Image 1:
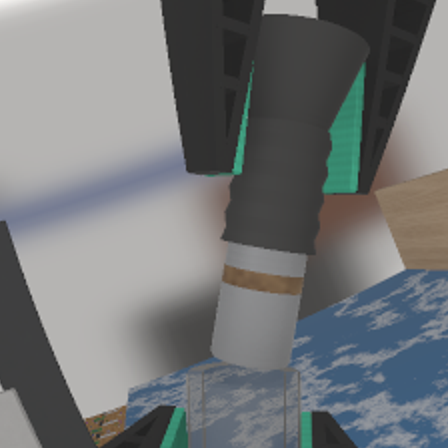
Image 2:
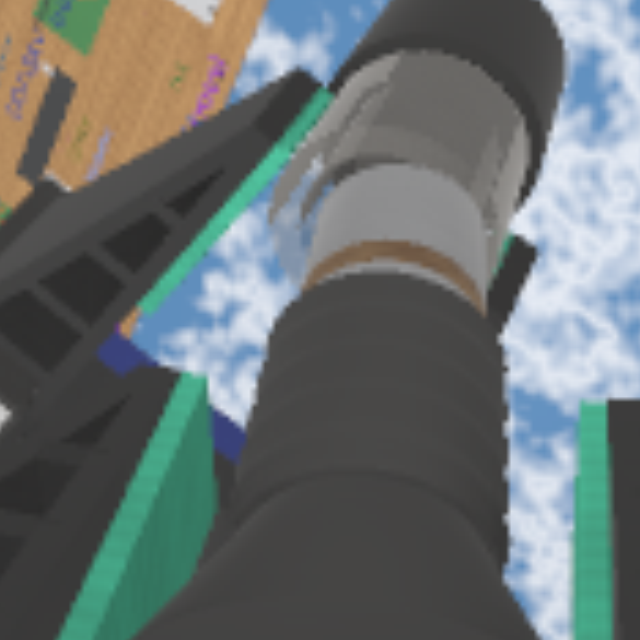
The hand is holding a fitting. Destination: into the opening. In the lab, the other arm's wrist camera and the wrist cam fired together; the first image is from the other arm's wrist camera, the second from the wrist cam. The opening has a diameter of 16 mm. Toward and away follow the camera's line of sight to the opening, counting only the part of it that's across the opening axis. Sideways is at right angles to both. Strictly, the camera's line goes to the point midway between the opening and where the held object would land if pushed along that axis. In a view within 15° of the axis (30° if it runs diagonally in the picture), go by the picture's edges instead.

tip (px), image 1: (249, 358)
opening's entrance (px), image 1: (243, 374)
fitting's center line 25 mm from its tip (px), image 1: (270, 234)
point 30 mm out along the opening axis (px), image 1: (243, 220)
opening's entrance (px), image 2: (383, 233)
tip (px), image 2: (401, 234)
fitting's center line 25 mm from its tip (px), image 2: (383, 388)
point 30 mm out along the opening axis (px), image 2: (305, 387)
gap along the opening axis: 3 mm
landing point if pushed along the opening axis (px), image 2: (406, 222)
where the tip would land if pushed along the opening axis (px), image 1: (249, 371)
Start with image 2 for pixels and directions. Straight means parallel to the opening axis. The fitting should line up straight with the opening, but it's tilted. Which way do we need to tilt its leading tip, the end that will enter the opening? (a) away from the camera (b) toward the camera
a
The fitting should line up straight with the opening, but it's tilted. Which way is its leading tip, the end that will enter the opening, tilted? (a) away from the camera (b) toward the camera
b
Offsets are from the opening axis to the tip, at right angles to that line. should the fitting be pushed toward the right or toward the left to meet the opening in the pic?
toward the left
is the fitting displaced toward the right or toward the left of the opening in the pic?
toward the right
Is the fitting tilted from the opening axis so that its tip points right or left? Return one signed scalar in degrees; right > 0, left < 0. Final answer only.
-8.8
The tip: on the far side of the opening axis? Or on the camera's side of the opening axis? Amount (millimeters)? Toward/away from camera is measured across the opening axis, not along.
2 mm to the camera's side
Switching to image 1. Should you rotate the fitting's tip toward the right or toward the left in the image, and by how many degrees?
Toward the right, 9.0°
